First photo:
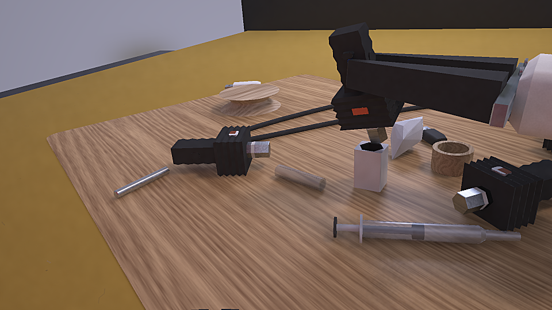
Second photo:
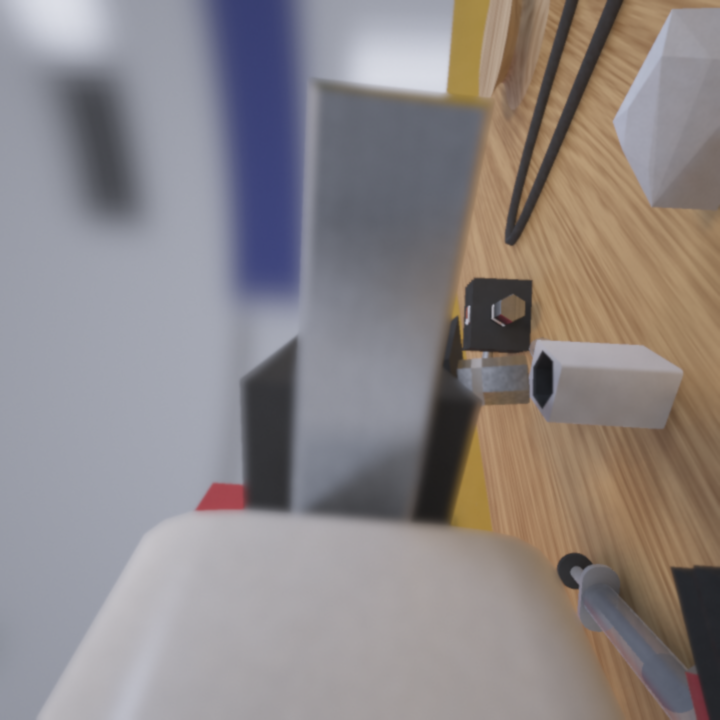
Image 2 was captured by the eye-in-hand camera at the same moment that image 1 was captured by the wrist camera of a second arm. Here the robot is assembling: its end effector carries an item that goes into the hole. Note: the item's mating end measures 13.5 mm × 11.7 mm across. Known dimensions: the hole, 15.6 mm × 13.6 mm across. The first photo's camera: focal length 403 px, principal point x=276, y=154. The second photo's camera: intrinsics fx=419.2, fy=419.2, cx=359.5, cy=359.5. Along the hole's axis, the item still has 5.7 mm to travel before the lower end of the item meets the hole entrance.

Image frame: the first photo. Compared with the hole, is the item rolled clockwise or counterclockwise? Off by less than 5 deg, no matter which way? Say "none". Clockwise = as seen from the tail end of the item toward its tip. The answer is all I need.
none

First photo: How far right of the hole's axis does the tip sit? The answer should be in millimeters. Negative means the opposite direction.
5

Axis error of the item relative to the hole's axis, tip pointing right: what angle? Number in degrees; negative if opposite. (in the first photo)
15

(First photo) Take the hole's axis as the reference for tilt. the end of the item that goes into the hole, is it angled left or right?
right

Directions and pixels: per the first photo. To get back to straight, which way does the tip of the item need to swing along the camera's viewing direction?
Toward the camera

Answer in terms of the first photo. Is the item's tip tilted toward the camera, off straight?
No.

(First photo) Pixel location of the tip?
x=378, y=139

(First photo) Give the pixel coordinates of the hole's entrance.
x=371, y=146

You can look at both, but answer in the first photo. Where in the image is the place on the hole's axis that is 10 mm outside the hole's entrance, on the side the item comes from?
x=371, y=133

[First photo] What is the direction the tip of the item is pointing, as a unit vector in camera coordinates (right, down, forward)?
[0.36, 0.82, 0.45]

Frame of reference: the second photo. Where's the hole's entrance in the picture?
x=542, y=379

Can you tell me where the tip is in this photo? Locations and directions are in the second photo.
x=528, y=379

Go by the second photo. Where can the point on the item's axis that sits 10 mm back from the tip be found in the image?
x=490, y=381

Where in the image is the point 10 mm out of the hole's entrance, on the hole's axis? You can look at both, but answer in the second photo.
x=506, y=377

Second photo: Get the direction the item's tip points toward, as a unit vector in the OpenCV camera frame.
[0.94, -0.08, -0.32]

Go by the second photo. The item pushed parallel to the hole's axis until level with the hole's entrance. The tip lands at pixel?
x=549, y=380

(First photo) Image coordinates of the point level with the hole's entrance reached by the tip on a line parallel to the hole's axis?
x=378, y=146

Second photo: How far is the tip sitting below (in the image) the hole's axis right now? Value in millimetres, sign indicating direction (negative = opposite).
0

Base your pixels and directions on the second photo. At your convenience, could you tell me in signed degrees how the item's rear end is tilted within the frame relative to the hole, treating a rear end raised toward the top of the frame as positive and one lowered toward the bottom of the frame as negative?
-7°

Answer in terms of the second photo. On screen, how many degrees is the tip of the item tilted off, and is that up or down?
7°, up
